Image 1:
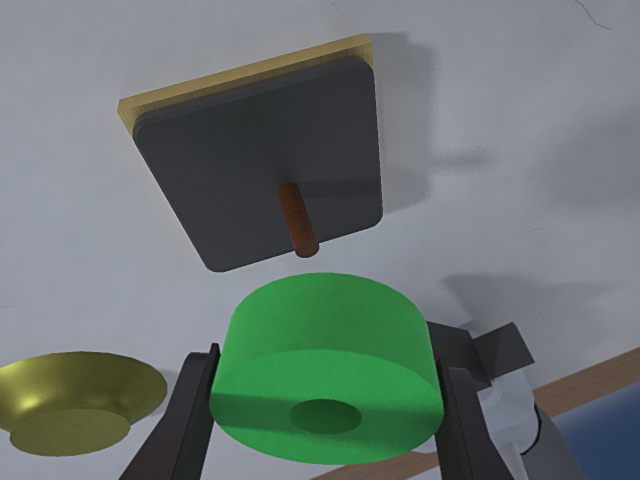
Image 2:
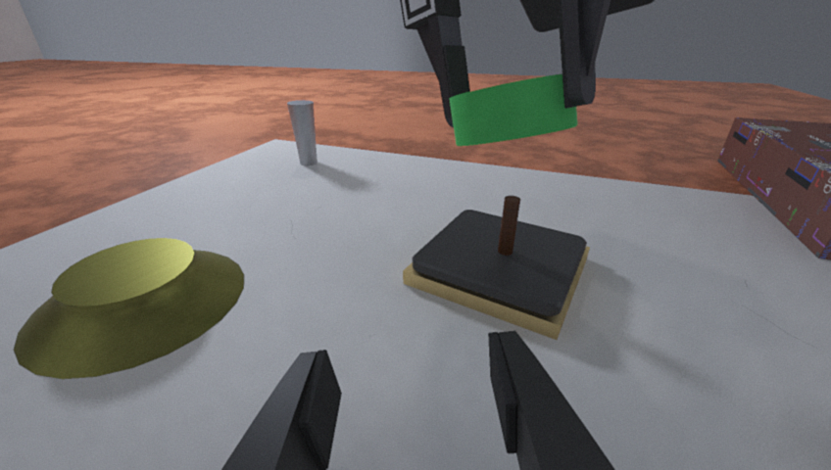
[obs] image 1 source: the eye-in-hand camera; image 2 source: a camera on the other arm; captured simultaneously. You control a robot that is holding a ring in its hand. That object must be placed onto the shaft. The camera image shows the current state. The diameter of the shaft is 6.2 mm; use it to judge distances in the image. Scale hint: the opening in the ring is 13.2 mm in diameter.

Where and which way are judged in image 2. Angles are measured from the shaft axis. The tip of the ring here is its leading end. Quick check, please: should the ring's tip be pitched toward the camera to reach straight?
No
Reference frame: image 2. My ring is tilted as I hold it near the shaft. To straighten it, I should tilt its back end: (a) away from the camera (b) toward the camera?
b
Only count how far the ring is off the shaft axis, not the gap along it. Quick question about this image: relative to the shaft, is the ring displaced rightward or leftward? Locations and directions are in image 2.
It's displaced leftward.
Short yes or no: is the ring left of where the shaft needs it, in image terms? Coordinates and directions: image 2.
Yes
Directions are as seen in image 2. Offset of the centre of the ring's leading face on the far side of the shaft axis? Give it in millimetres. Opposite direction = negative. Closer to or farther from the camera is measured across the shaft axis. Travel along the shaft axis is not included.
-1.9
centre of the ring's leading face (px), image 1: (327, 341)
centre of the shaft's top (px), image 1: (307, 249)
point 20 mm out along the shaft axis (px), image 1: (328, 314)
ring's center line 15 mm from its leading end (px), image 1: (325, 411)
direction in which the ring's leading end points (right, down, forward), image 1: [0.04, -0.64, 0.76]
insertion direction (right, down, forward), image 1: [-0.25, -0.68, 0.69]
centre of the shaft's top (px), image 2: (512, 198)
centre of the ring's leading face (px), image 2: (514, 135)
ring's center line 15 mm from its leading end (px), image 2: (509, 91)
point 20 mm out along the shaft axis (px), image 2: (519, 147)
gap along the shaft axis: 24.6 mm
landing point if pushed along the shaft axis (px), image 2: (505, 199)
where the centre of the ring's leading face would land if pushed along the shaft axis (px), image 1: (302, 257)
